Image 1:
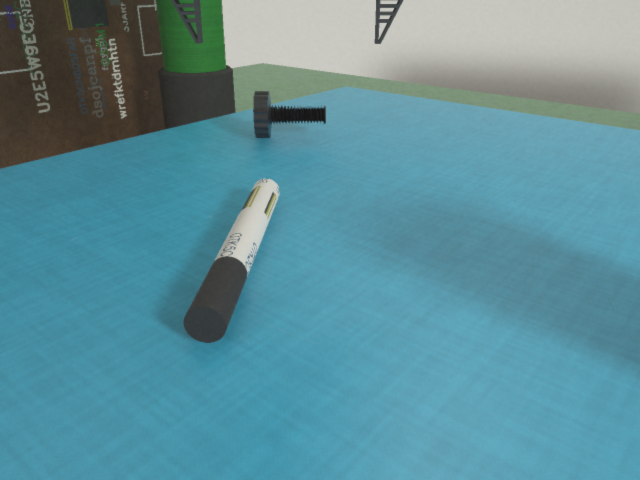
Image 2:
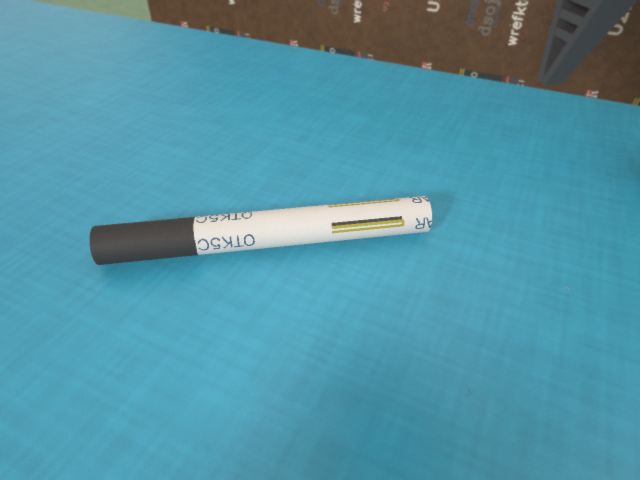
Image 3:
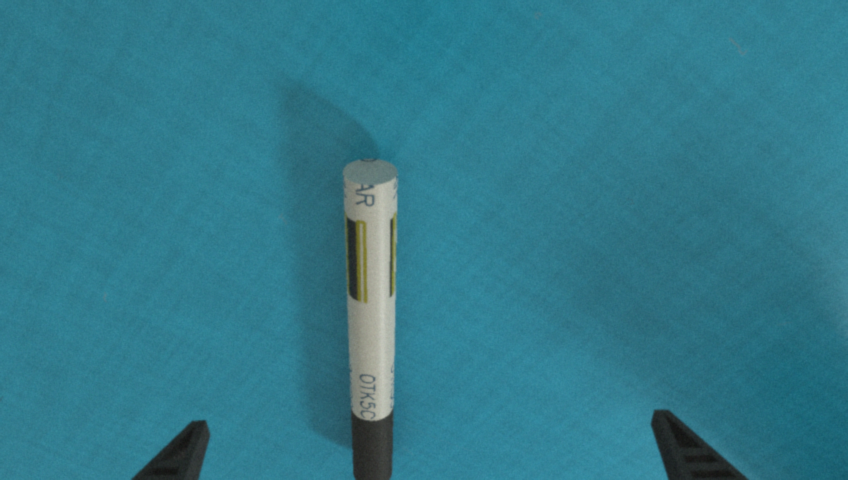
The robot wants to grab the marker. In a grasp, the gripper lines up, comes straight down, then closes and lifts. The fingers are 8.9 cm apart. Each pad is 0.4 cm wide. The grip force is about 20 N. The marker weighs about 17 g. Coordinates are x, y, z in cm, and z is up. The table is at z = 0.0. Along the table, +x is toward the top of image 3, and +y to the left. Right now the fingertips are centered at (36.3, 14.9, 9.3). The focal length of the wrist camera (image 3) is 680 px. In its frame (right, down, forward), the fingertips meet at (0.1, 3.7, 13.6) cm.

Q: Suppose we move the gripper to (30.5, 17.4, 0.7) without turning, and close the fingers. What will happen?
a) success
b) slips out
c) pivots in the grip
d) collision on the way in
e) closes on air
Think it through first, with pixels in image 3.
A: Open fingertips: (229, 345) and (481, 339)
Their height above the table: 0.7 cm
Way in: clear.
The fingers overlap it by 0.9 cm from their tips.
Width at the pads: 1.5 cm
Once gripped, the pads press on it head-on.
Weight: about 17 g
Center of mass: (371, 346), 0.2 cm horizontally from the middle of where it's gripped
The pads can hold that.
Answer: a

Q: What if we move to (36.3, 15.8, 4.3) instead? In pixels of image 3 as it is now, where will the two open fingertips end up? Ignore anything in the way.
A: (224, 277) and (565, 268)
